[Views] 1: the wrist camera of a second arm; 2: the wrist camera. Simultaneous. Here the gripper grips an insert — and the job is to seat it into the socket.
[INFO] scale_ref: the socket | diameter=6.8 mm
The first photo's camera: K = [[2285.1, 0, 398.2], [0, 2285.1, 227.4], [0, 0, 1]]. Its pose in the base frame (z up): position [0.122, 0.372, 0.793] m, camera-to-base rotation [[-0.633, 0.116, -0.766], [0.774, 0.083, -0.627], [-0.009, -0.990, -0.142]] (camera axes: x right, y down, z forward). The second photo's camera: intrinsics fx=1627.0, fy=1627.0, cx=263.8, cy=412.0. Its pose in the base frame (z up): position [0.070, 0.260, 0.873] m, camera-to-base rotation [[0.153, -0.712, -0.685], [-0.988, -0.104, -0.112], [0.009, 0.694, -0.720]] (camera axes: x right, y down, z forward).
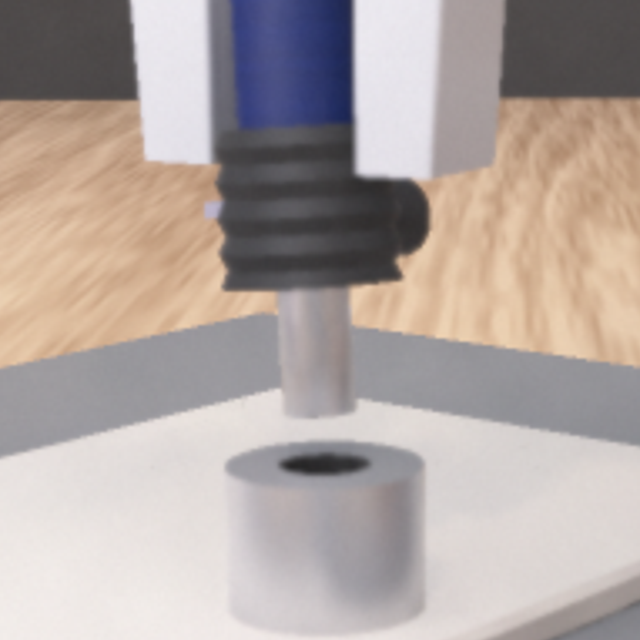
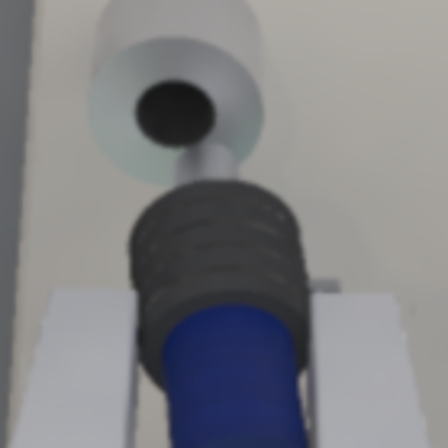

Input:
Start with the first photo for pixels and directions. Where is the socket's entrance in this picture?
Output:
(324, 464)
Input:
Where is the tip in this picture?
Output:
(320, 413)
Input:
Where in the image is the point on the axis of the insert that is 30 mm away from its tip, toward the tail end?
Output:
(298, 44)
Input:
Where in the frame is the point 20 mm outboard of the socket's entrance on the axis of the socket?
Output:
(321, 215)
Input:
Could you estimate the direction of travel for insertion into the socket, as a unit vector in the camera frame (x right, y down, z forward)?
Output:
[0.01, 0.99, 0.14]
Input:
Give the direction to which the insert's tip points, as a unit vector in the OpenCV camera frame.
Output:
[0.06, 1.00, 0.04]
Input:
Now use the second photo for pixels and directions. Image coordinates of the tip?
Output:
(205, 167)
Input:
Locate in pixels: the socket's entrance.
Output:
(175, 114)
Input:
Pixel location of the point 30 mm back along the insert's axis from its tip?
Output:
(235, 412)
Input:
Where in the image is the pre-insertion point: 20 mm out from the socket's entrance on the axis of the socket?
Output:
(167, 253)
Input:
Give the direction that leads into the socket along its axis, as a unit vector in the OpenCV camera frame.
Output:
[-0.01, -0.69, 0.72]
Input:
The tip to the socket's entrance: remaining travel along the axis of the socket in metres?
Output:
0.0031 m
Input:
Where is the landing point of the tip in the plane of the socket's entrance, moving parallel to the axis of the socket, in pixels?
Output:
(205, 147)
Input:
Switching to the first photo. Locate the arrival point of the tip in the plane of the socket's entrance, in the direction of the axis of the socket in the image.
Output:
(320, 450)
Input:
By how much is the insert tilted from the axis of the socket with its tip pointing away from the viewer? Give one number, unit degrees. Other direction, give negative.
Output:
-6
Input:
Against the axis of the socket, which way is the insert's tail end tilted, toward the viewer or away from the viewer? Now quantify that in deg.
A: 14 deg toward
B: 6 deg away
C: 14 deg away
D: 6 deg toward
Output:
B
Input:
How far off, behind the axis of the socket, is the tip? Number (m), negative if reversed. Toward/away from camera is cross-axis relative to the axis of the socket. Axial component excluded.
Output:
0.0044
